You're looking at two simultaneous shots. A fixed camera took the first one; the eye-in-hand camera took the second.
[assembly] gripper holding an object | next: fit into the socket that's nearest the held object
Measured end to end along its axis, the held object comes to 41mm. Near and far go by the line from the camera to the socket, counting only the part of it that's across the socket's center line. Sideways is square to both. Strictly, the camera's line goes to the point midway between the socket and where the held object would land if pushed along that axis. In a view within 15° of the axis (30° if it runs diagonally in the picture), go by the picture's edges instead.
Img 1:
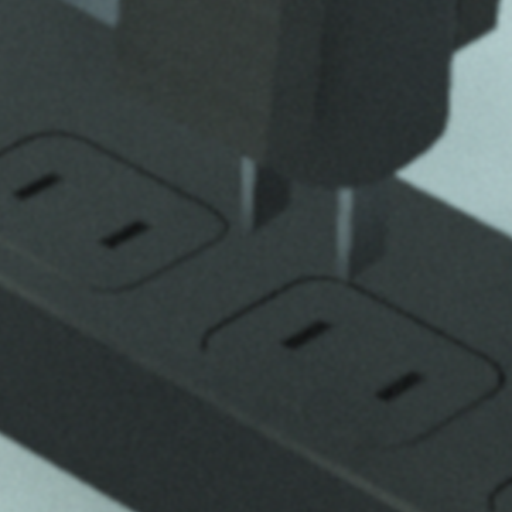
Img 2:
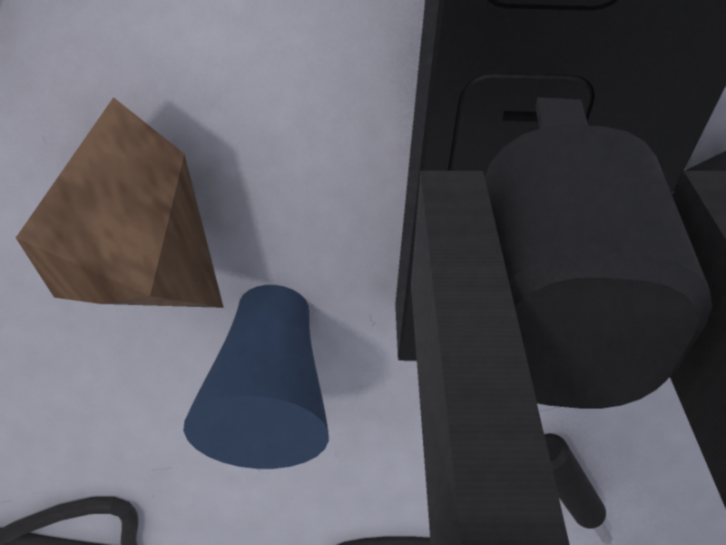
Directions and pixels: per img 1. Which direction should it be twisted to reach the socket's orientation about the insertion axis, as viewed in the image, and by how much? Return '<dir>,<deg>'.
clockwise,2

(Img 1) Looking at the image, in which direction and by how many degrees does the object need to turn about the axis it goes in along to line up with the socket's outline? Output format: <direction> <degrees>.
clockwise 2

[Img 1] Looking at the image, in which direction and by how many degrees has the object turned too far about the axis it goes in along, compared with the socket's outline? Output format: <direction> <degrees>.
counterclockwise 2

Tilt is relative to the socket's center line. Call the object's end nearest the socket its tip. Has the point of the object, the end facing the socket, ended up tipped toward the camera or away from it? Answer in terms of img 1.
Away from it

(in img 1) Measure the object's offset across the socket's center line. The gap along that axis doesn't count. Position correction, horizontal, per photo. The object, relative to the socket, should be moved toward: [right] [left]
Right

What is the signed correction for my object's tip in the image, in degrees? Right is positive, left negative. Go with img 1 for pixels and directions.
-4°

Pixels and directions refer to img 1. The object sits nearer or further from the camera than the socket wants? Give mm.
Further, 6.4 mm.

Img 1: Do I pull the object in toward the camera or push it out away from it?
Pull it in toward the camera, 6.4 mm.

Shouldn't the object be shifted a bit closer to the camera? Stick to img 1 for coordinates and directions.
Yes
